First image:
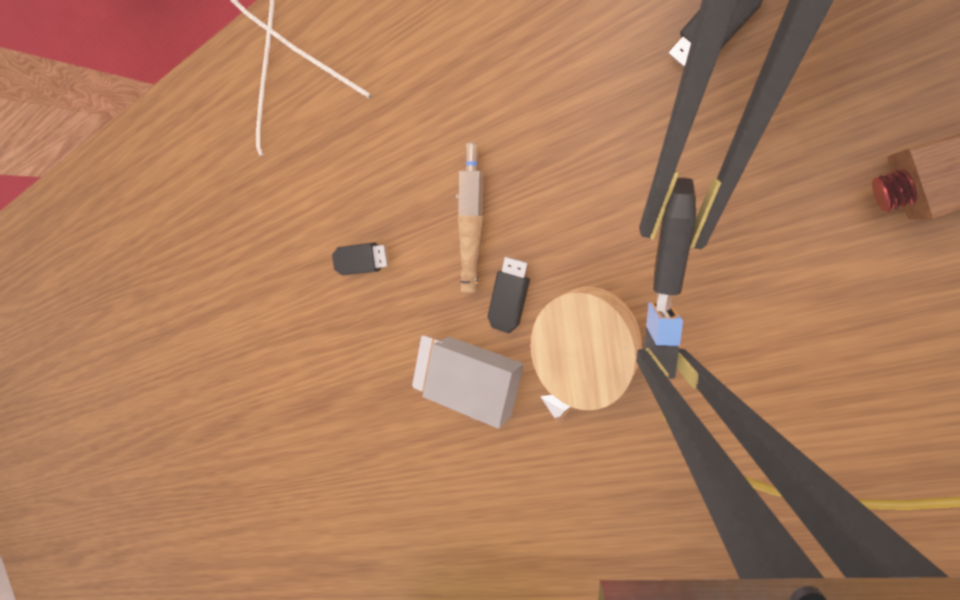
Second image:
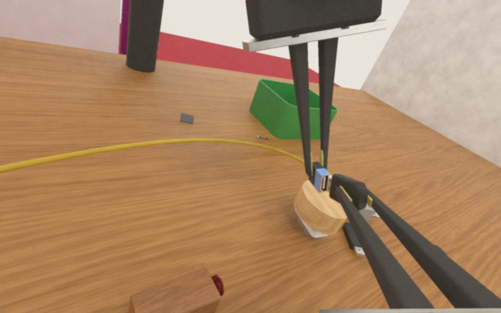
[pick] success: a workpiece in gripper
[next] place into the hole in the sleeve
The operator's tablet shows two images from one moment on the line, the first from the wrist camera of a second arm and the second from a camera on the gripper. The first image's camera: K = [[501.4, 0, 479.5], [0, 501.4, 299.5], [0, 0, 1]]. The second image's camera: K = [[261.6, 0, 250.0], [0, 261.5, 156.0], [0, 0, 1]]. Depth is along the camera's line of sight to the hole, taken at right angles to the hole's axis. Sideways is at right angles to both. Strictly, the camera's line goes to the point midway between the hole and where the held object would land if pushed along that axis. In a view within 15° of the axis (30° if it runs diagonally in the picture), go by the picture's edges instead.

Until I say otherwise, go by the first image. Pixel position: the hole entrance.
(665, 310)

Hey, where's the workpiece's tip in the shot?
(663, 300)

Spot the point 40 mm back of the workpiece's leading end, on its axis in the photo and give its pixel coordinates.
(681, 197)

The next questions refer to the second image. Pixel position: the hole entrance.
(324, 183)

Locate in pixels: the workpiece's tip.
(329, 183)

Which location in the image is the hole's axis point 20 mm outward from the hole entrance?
(336, 197)

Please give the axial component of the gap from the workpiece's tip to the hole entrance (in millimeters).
4.9 mm

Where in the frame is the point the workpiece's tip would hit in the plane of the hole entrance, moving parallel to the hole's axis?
(326, 180)

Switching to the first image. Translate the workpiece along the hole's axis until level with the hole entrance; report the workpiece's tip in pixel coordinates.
(662, 312)

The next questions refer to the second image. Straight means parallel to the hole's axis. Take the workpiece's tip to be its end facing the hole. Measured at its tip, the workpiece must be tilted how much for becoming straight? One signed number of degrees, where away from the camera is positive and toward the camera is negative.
-12°

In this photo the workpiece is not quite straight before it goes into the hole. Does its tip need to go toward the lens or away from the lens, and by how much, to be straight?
Toward the lens, 12°

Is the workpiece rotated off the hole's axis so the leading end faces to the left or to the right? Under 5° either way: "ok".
left

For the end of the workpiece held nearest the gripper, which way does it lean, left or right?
right

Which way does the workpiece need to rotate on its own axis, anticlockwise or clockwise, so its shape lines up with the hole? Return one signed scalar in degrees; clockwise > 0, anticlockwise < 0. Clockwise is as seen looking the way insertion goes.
-12

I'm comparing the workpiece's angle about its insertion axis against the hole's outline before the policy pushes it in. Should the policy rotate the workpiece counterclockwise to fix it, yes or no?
Yes.

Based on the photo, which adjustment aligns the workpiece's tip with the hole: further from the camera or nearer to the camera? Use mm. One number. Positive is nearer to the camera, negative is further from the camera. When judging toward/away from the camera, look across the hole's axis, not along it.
-1.2

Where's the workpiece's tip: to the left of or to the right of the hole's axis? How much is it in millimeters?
right, 3.1 mm

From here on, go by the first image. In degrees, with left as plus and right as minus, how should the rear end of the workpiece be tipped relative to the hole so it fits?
+3°

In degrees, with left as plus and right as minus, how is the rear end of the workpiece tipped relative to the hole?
-3°

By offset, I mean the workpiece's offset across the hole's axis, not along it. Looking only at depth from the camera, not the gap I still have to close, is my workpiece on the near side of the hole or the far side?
It's on the near side.

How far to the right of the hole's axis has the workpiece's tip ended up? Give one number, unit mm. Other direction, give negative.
-0.9

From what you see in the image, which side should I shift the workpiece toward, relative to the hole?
The right
